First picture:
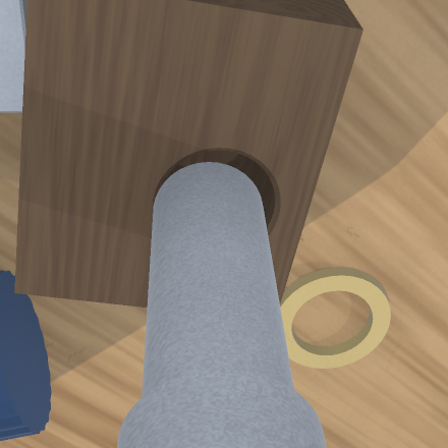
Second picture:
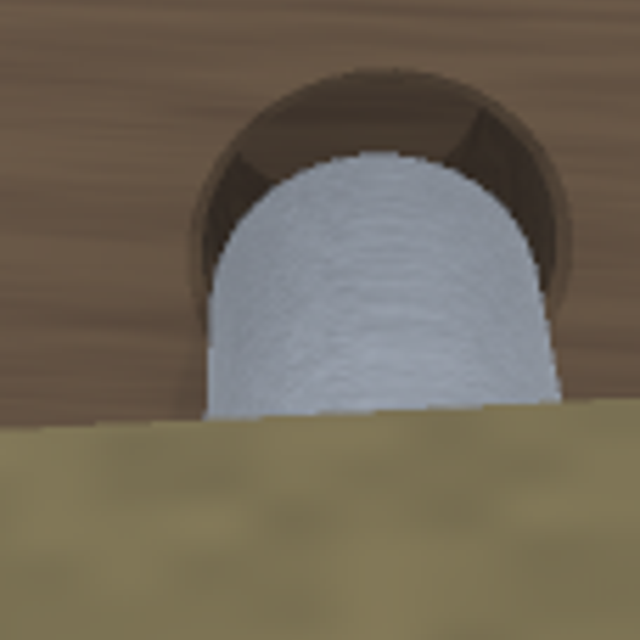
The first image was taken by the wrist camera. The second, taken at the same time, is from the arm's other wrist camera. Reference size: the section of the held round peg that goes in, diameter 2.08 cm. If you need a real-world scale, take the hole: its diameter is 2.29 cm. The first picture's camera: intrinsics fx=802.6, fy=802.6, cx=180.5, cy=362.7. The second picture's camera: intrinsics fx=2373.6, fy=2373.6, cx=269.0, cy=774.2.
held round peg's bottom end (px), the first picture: [208, 213]
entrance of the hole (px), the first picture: [216, 208]
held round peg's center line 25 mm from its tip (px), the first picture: [211, 285]
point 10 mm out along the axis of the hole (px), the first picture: [220, 235]
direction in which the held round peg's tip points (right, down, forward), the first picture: [0.00, -0.62, 0.79]
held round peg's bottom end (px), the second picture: [375, 309]
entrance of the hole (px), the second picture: [380, 259]
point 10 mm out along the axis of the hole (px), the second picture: [391, 325]
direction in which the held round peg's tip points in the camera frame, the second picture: [0.00, -0.62, 0.79]
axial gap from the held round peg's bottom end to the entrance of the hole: 3 mm
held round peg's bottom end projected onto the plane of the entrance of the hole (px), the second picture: [371, 288]
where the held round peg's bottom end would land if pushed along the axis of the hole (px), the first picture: [206, 205]
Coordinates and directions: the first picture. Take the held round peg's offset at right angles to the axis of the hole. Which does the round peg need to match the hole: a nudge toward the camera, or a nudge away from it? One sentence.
It needs a nudge away from the camera.
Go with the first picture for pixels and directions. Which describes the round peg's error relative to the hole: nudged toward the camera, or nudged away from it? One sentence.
It's nudged toward the camera.
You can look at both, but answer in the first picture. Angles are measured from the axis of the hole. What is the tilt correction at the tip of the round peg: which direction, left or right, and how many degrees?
Left, 2°
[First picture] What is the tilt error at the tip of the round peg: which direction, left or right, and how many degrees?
Right, 2°
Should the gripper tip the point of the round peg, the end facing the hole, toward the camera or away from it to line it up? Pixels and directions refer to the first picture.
Toward the camera
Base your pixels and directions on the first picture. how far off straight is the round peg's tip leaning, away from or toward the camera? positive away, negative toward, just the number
+2°
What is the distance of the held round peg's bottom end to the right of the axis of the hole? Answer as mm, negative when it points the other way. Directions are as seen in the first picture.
-2
